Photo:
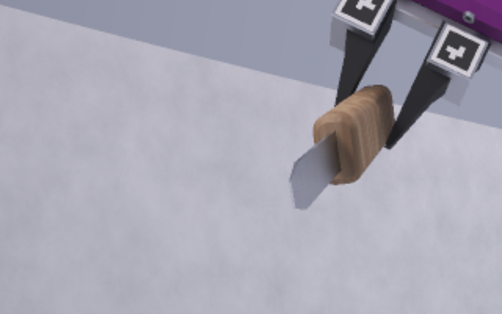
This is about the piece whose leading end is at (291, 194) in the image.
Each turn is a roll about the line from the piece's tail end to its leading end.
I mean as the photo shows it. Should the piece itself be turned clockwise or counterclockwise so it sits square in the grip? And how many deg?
clockwise, 31 degrees
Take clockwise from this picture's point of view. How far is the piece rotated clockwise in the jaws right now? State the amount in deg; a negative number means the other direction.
-31
